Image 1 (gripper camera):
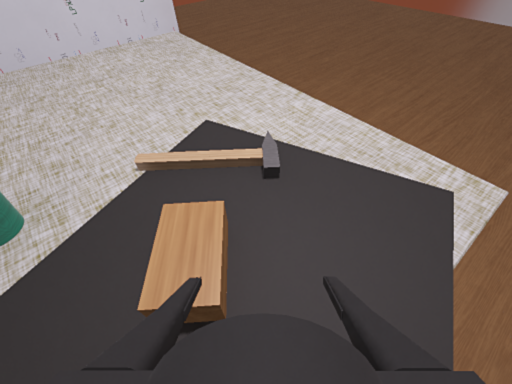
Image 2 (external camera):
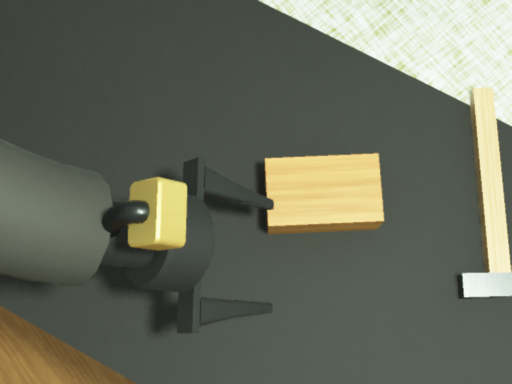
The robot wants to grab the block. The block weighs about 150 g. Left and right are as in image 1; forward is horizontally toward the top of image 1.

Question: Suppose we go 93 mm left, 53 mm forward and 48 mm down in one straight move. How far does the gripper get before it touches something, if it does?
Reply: About 91 mm
